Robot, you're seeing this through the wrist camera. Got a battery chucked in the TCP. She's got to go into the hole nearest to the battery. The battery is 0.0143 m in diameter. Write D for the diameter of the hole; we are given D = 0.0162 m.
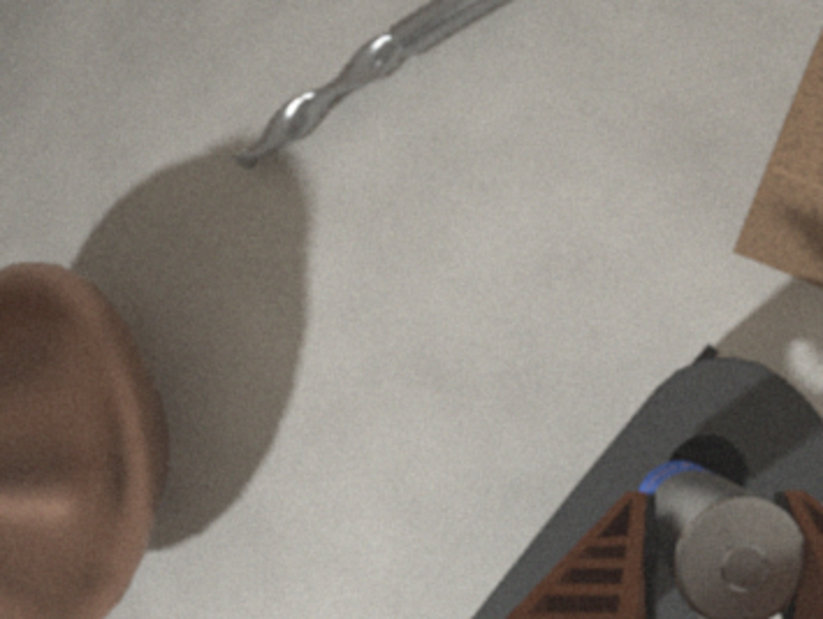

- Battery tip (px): x=677, y=501
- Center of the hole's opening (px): x=707, y=476
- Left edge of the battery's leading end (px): x=637, y=502

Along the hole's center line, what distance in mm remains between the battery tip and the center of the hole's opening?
Hard to tell from nearly end-on: roughly 7 to 21 mm. A side view would settle it.
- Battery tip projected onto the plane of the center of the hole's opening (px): x=676, y=494

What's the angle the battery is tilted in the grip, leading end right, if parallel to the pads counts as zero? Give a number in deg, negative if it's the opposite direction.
-7

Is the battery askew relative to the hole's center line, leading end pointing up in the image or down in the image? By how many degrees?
0 degrees

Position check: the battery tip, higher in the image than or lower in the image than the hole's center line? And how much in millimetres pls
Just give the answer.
Lower, 3.4 mm

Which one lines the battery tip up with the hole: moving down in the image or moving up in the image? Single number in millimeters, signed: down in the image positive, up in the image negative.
-3.4

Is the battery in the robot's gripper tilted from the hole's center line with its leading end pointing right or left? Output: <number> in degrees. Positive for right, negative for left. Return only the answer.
-7
